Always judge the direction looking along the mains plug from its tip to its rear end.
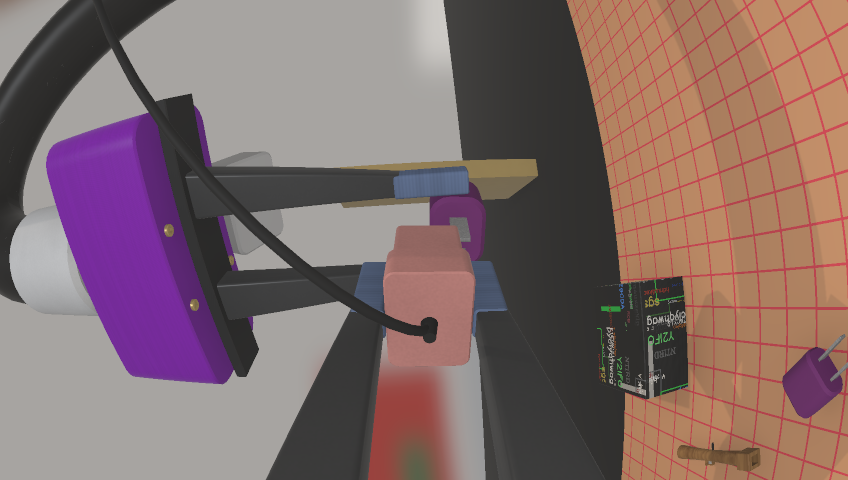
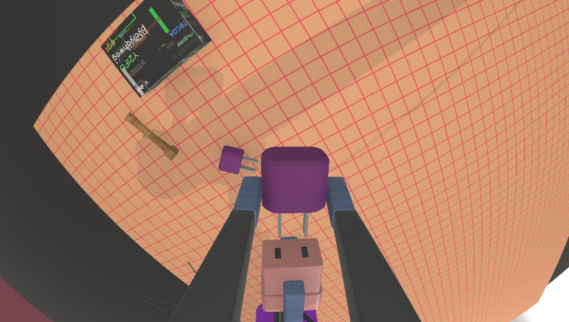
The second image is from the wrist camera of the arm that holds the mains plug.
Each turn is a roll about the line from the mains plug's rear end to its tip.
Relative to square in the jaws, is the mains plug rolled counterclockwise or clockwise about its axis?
Clockwise
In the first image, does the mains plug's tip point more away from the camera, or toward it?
Toward
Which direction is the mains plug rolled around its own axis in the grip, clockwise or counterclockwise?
Clockwise
